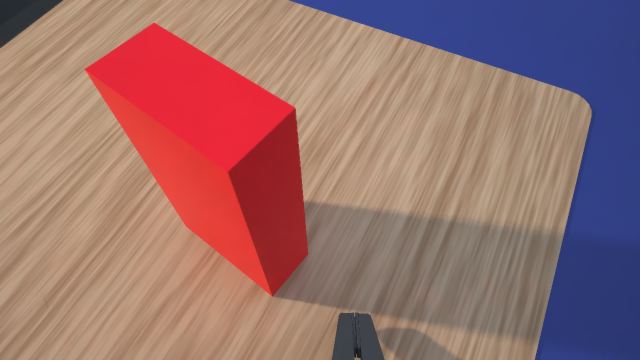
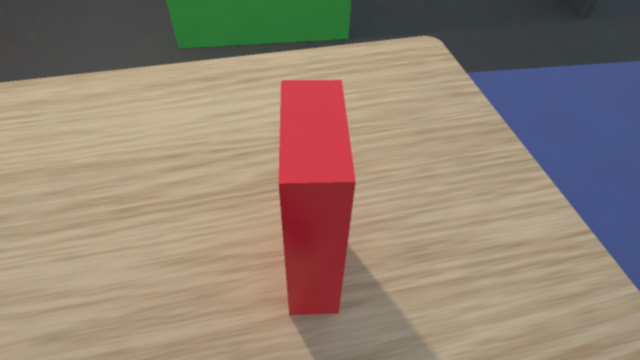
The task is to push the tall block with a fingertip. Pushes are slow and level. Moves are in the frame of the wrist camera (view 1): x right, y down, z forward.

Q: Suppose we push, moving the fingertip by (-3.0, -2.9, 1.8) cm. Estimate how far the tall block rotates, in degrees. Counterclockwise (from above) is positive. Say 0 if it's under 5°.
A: 10

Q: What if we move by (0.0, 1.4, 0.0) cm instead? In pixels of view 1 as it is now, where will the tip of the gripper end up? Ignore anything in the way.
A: (354, 354)

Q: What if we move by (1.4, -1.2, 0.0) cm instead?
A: (393, 283)

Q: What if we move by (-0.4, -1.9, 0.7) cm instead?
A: (342, 262)
